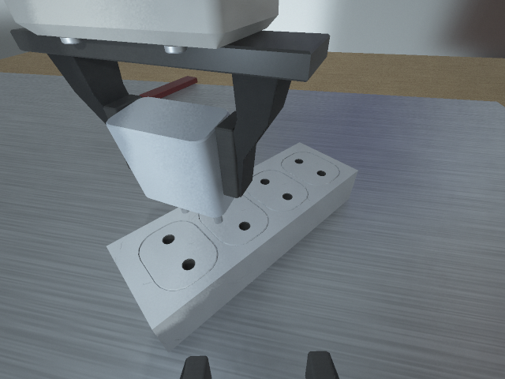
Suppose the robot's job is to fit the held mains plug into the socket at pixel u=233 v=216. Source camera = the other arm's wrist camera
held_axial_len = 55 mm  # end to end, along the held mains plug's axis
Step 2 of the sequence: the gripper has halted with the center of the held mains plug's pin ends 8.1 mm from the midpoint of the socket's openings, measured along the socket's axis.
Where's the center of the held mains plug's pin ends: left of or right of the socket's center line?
left
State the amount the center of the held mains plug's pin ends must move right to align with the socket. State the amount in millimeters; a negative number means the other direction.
16
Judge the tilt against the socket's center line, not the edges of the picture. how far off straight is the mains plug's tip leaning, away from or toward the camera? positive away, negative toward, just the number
+4°
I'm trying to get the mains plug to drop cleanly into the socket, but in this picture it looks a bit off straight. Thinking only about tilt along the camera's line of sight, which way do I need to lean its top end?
Away from the camera
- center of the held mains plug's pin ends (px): [202, 215]
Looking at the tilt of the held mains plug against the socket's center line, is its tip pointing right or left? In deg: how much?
4° right
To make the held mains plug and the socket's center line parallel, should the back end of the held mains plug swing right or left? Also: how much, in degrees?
4° right
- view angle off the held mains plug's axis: 41°
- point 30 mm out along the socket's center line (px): [228, 171]
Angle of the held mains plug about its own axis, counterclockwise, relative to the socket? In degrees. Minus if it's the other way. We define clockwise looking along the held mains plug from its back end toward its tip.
25
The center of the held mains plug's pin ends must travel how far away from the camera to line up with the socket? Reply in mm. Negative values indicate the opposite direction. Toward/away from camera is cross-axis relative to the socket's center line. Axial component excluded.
4
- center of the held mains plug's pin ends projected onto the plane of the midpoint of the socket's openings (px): [204, 226]
